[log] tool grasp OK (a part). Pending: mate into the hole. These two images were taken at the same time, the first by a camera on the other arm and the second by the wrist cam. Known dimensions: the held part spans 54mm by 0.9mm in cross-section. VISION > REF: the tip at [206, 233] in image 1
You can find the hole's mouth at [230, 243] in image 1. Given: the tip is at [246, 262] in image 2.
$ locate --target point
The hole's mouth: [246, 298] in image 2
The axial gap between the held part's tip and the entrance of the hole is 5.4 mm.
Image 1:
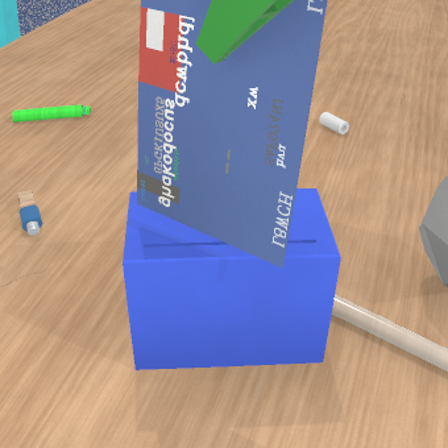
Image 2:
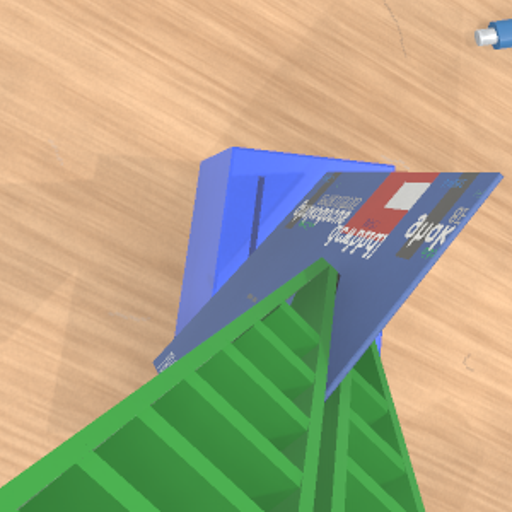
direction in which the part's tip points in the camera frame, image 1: [-0.09, 0.73, 0.68]
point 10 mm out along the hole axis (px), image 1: [231, 216]
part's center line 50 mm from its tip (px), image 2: [306, 292]
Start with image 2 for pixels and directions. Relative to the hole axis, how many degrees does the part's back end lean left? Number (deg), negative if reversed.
0
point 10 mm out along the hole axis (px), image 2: [256, 301]
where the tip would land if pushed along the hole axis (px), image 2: [241, 261]
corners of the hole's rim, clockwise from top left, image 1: [146, 244], [313, 239], [314, 242], [146, 247]
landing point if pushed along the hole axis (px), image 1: [206, 247]
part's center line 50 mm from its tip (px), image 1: [218, 79]
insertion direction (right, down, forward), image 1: [-0.02, 0.72, 0.69]
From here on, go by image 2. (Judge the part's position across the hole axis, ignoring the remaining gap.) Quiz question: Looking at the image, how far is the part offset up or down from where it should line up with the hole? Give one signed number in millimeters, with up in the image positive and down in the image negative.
+8.0 mm
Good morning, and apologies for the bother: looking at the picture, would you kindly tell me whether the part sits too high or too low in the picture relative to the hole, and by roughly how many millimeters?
Too high, by 8.0 mm
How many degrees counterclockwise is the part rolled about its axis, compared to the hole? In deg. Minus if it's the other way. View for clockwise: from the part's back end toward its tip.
-37
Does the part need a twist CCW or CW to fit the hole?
It needs a 37° twist CCW.
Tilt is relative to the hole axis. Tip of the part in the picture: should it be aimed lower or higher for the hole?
lower
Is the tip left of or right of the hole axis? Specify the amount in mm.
left, 1.6 mm
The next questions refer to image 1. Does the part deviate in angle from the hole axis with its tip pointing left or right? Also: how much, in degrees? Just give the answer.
left, 4 degrees
